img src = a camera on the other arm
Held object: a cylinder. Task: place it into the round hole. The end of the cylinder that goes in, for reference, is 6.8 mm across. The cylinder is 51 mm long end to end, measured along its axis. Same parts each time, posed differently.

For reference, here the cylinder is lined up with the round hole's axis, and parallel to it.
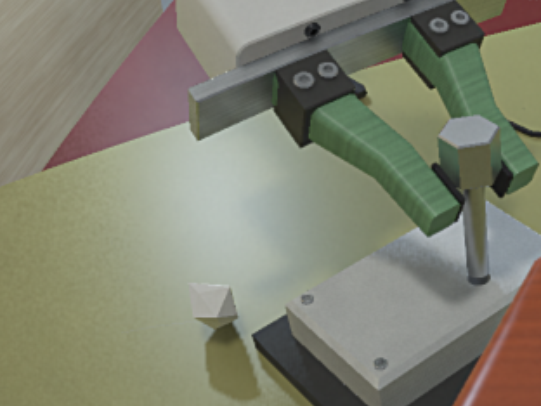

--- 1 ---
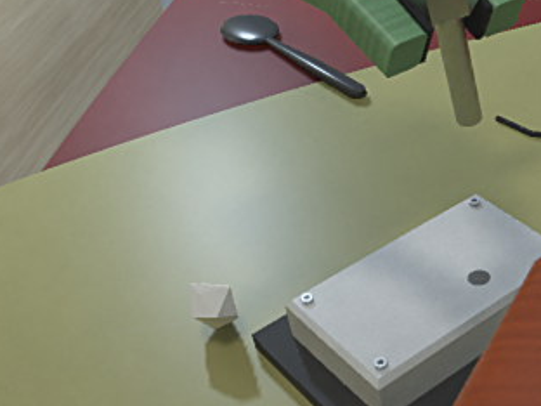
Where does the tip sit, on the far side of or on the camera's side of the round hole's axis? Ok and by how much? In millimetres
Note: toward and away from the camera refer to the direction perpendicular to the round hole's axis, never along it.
11.3 mm to the camera's side
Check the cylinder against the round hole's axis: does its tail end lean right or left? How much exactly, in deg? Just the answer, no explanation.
7 deg left
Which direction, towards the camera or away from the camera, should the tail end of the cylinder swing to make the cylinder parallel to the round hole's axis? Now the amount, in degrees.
10 deg away
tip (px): (469, 118)
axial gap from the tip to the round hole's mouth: 63.5 mm

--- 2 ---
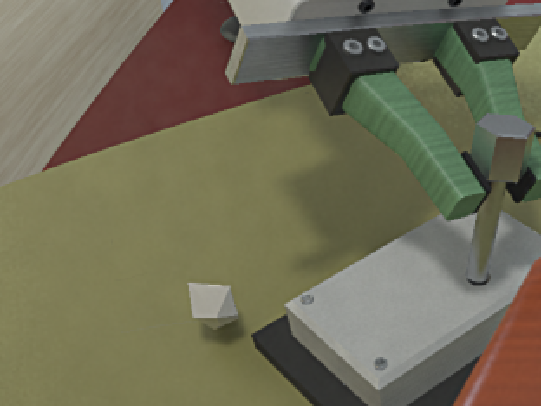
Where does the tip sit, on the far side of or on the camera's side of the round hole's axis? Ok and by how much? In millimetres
1.3 mm to the camera's side
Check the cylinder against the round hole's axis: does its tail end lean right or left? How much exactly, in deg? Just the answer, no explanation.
13 deg right
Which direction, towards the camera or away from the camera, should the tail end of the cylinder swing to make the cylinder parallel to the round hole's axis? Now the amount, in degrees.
9 deg towards
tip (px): (476, 276)
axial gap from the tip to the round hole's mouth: 1.7 mm

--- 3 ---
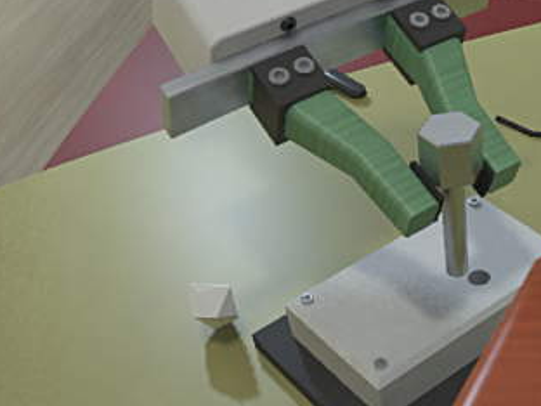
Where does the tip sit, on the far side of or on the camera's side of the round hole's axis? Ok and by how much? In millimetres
5.2 mm to the camera's side
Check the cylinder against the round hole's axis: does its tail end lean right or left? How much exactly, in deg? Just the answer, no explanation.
1 deg right
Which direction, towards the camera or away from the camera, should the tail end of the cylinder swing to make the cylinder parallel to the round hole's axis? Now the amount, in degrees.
2 deg away
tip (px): (457, 270)
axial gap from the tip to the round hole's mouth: 8.1 mm

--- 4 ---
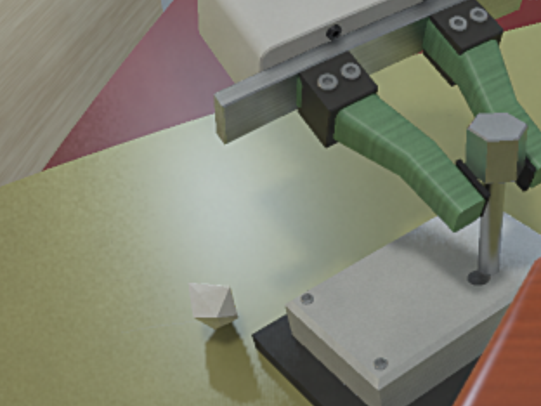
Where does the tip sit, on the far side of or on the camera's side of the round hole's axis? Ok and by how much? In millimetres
2.7 mm to the far side
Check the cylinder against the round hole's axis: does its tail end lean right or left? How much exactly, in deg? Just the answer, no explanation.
6 deg right
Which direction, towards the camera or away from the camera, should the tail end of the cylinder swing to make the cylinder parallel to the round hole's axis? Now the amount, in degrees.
2 deg towards
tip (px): (488, 269)
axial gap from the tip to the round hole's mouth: 0.8 mm

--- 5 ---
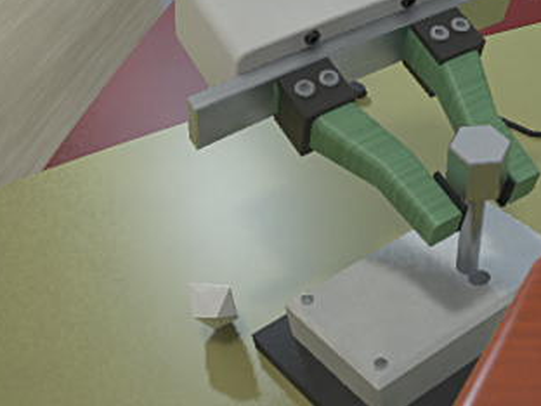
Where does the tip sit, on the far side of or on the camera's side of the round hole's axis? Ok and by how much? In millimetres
1.5 mm to the far side
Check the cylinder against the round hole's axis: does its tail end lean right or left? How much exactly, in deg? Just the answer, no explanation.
7 deg right
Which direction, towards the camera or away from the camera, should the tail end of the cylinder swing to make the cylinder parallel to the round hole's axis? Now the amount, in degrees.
10 deg away
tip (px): (466, 266)
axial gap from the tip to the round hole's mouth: 3.5 mm
